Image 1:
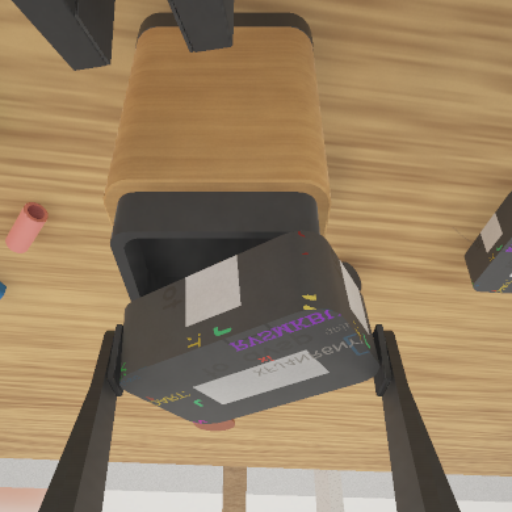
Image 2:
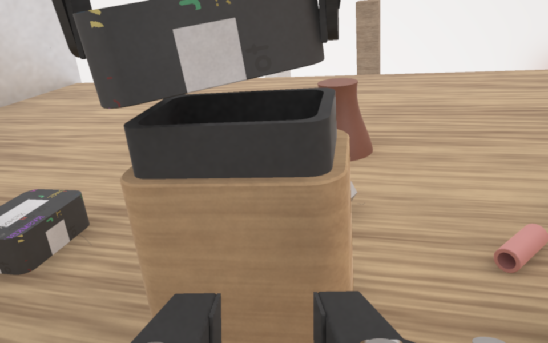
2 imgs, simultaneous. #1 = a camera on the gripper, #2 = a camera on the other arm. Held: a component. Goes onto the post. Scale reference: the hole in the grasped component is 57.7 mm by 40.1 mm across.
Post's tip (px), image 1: (218, 278)
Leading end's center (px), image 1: (245, 308)
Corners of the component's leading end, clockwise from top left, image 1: (111, 309), (314, 219), (370, 307), (201, 366)
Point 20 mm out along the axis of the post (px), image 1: (216, 337)
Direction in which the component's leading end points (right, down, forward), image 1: [-0.08, -0.86, 0.50]
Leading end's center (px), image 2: (208, 75)
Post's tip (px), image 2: (235, 106)
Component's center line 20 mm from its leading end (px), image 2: (193, 4)
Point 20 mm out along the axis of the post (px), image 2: (227, 35)
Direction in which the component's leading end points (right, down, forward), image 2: [0.16, 0.92, 0.36]
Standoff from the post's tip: 8.8 mm
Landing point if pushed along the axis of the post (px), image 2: (212, 104)
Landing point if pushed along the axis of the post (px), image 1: (245, 284)

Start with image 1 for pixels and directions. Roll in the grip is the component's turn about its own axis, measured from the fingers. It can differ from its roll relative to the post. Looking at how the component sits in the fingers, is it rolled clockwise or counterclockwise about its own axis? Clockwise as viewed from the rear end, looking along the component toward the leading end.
Counterclockwise

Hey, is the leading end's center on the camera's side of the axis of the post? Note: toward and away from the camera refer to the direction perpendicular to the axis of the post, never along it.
No

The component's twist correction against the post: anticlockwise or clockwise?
The twist correction is clockwise.

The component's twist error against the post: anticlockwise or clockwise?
The twist error is anticlockwise.

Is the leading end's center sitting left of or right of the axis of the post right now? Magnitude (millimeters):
Right, 8.1 mm

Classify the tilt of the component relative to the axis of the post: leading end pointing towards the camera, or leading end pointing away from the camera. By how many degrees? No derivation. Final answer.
0°
